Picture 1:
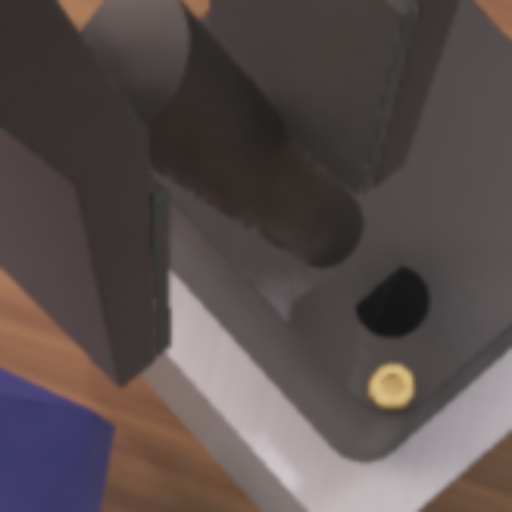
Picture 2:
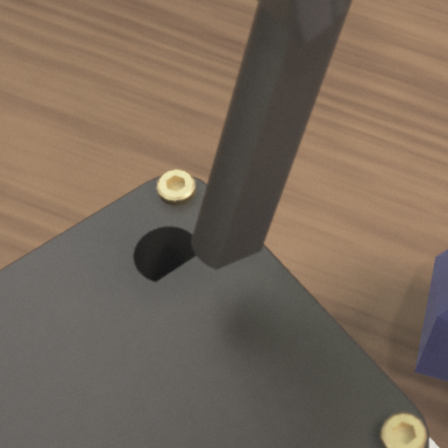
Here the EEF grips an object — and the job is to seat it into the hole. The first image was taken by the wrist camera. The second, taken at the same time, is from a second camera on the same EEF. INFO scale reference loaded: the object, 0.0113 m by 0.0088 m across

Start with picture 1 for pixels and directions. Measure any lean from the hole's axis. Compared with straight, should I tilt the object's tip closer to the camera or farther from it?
Closer to the camera.
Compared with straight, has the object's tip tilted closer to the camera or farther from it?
Farther from the camera.
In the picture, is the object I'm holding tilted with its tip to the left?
No
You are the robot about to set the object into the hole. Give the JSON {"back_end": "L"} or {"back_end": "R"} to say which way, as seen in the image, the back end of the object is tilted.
{"back_end": "L"}
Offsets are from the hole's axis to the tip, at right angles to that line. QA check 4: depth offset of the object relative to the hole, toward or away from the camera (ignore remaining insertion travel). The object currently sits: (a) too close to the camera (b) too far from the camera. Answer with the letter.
b
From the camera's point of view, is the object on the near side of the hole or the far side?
The far side.
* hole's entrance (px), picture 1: (392, 301)
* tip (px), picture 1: (324, 227)
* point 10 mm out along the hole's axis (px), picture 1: (401, 277)
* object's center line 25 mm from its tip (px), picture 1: (287, 196)
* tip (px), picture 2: (226, 246)
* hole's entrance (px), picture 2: (167, 254)
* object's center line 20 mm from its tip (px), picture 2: (258, 150)
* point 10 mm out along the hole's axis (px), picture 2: (160, 222)
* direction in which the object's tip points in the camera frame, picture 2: [-0.29, 0.68, 0.67]
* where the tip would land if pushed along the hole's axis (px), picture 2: (231, 288)
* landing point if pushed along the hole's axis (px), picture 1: (317, 263)
